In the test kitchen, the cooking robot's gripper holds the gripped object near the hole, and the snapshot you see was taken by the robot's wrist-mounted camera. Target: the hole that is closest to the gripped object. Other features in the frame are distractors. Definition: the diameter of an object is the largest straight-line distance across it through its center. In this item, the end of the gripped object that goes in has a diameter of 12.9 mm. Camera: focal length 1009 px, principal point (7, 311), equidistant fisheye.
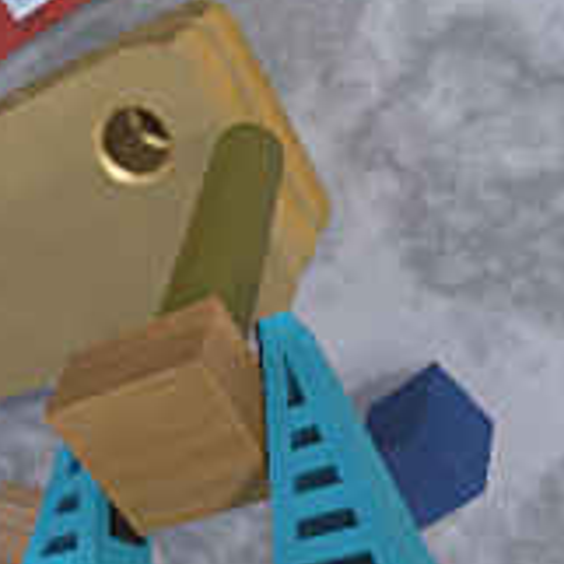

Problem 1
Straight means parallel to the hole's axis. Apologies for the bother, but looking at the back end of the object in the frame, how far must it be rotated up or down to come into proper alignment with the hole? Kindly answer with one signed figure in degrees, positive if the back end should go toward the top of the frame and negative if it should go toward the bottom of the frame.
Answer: +2°
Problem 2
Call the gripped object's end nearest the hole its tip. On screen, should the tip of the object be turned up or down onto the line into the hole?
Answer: down
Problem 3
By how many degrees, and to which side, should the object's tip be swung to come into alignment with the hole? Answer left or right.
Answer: 8 degrees, right
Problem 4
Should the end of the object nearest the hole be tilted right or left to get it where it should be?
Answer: right
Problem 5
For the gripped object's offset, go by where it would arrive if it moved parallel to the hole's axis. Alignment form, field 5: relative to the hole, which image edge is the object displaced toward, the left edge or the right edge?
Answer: Right edge
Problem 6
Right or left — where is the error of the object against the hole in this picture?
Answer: Right
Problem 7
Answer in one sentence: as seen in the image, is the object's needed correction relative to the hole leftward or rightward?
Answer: Its needed correction is leftward.
